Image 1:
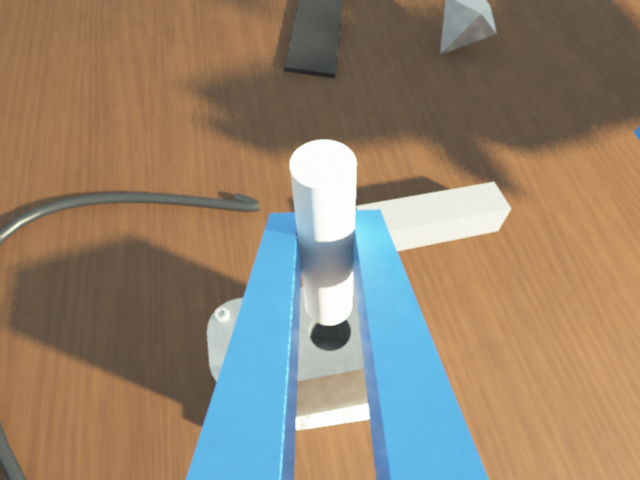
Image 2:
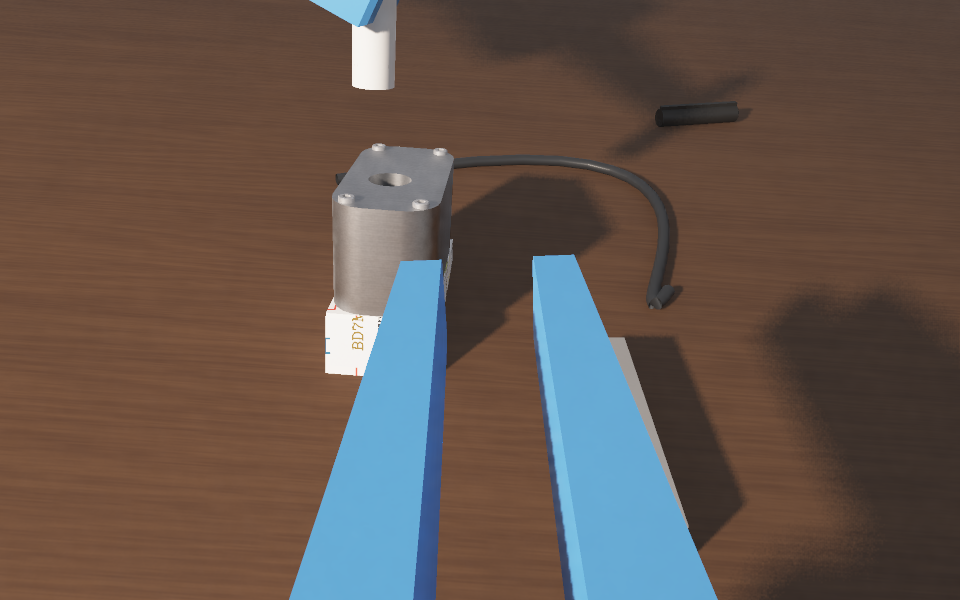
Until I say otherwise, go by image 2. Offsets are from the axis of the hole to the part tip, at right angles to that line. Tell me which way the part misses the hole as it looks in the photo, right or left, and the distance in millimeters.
Left, 5.6 millimeters

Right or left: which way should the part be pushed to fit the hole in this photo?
It should be pushed to the right.

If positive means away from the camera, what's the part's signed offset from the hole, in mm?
+2.0 mm
